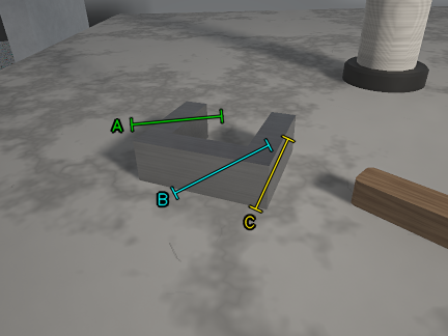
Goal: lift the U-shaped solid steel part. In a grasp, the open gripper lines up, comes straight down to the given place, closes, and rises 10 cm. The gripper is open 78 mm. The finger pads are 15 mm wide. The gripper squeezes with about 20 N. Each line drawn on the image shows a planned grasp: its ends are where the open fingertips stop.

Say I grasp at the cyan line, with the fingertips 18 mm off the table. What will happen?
A finger hits the U-shaped solid steel part on the way in.
